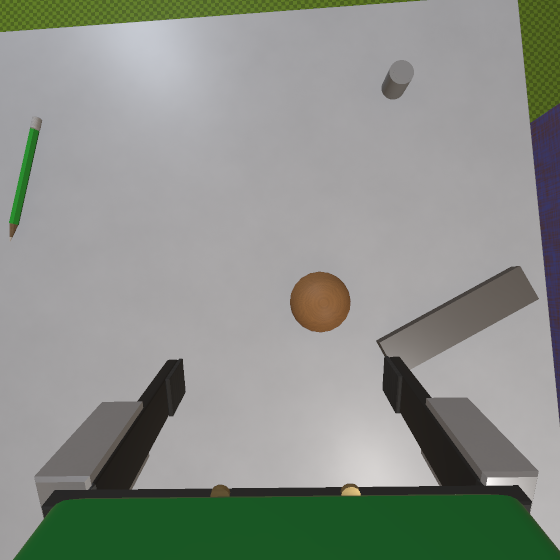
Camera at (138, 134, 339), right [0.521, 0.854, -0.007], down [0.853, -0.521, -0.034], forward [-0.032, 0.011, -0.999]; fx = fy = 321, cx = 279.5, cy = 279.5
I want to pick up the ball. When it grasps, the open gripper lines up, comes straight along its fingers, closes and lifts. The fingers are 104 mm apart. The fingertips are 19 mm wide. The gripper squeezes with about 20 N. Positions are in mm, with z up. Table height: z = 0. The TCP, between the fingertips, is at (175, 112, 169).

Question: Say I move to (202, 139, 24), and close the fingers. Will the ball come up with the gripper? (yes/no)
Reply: no

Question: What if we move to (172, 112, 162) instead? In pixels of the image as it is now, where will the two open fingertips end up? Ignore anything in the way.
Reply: (185, 367) and (376, 365)

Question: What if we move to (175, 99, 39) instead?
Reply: (215, 345) and (326, 344)

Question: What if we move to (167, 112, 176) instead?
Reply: (172, 365) and (379, 363)

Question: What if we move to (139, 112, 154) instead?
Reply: (160, 314) and (341, 312)

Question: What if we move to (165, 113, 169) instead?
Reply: (176, 358) and (374, 355)

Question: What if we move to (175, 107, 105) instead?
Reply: (205, 355) and (349, 353)

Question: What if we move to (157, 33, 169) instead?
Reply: (37, 424) and (235, 421)

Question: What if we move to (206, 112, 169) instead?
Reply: (214, 425) and (414, 423)
